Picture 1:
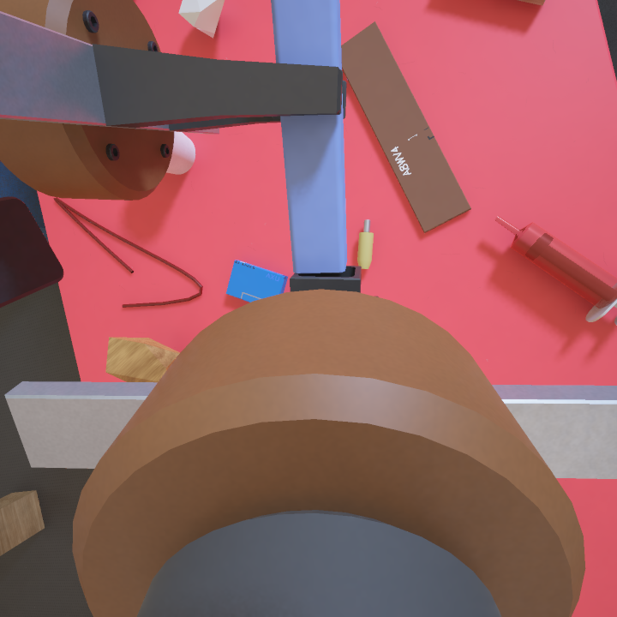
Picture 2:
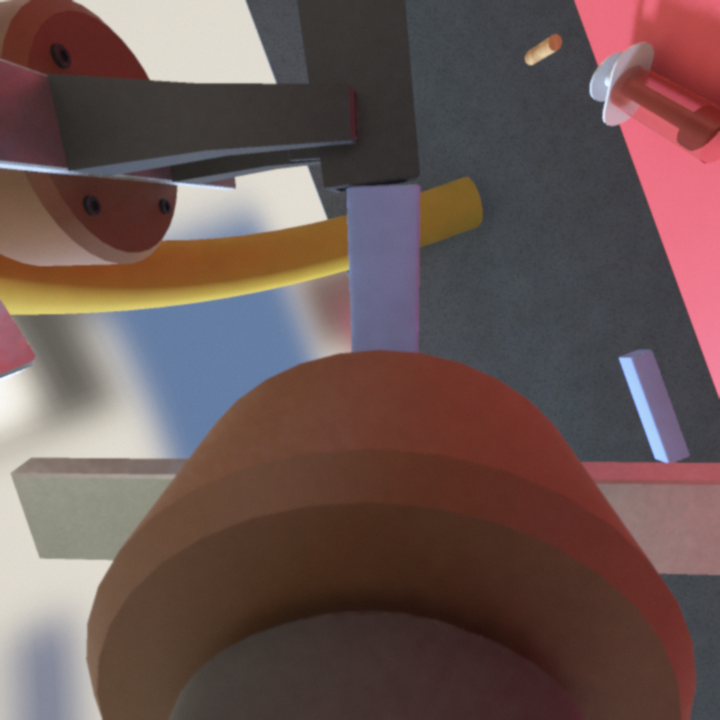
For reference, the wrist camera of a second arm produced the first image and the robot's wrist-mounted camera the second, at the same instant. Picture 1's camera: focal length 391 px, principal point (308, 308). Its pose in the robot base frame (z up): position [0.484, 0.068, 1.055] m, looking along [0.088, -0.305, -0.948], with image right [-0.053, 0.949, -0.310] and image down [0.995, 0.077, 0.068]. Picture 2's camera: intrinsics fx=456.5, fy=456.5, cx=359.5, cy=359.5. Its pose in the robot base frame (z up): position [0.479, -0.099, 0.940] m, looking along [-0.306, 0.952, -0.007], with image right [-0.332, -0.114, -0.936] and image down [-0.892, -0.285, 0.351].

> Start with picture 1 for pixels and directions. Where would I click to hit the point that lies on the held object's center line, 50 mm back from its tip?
(313, 114)

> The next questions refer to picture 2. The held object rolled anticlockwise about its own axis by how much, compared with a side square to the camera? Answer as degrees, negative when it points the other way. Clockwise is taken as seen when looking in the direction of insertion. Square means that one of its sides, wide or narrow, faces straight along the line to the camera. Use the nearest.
+1

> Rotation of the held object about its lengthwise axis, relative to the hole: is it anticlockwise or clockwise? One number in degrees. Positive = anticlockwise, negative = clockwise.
0

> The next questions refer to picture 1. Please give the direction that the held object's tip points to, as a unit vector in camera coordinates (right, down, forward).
[0.06, 0.92, 0.38]

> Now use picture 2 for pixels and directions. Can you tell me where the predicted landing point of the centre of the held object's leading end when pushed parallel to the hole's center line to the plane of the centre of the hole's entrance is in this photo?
(383, 183)

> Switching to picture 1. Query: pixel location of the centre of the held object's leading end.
(321, 266)

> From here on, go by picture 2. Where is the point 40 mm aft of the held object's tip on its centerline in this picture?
(385, 337)

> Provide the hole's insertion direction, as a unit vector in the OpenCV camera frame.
[-0.13, -0.95, -0.30]

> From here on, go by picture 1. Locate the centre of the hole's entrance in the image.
(327, 271)

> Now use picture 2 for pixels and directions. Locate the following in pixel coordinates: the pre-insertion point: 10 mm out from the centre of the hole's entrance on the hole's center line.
(377, 224)

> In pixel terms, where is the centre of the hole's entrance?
(373, 185)

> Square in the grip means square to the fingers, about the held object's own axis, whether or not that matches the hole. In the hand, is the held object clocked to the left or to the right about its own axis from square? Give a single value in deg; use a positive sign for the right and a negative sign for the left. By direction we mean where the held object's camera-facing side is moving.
0

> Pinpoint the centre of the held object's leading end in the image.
(383, 188)

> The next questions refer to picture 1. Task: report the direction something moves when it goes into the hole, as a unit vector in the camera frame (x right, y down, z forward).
[0.01, 0.96, 0.28]

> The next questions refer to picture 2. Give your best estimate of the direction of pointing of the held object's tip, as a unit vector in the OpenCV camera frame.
[-0.02, -0.96, -0.27]

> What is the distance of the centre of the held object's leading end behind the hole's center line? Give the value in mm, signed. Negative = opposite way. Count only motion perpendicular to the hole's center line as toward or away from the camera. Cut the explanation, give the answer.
-3

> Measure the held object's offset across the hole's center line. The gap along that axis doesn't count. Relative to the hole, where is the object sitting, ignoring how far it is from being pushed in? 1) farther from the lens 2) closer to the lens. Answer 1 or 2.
2

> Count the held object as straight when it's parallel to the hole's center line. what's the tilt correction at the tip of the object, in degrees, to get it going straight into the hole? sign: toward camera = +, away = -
+2°

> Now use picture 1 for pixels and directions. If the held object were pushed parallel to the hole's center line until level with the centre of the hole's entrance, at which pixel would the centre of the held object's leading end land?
(321, 269)

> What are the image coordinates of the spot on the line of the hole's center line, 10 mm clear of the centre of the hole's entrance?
(328, 243)

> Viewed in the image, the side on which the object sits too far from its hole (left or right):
Left

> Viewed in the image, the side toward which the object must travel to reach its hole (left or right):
Right
